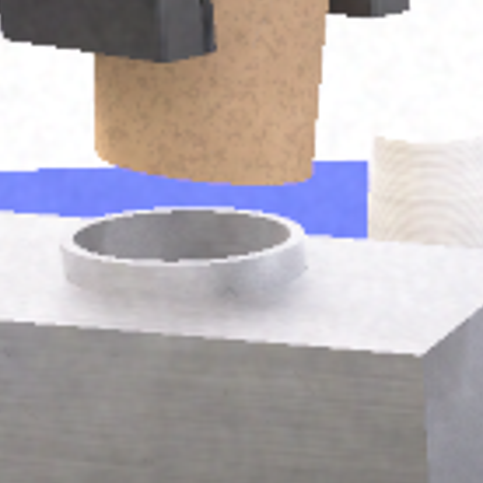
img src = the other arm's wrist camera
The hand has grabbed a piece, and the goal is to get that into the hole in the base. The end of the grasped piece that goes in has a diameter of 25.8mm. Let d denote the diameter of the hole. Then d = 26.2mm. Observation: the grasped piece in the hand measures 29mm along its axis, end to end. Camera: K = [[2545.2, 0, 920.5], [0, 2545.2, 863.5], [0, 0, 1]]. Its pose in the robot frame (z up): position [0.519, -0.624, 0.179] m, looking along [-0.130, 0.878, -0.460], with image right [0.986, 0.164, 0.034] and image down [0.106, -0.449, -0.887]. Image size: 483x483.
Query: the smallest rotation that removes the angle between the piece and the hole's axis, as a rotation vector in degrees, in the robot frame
[5, -5, 0]
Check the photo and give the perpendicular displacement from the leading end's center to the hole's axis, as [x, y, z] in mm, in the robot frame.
[-9.5, 12.5, 0.0]
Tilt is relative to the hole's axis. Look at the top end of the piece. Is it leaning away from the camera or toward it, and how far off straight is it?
Away from the camera, 2.3 degrees
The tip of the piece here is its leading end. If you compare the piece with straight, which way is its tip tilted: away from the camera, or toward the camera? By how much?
Toward the camera, 2.3 degrees
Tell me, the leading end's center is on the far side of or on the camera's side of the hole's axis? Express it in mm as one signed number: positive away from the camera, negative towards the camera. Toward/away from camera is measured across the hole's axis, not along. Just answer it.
-15.3
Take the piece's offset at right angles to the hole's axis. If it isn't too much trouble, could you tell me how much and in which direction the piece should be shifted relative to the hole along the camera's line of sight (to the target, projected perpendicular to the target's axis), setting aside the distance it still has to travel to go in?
15.3 mm away from the camera
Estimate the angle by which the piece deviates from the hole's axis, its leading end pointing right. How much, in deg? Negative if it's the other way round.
-6.9
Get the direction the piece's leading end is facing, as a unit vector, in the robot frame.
[-0.09, -0.09, -0.99]
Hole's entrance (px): (182, 235)
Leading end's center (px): (205, 163)
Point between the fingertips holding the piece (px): (215, 24)
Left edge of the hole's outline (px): (72, 238)
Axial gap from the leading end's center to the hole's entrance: 11.9 mm
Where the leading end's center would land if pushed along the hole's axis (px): (214, 265)
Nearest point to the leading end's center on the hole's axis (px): (173, 136)
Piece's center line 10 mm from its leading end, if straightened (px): (196, 75)
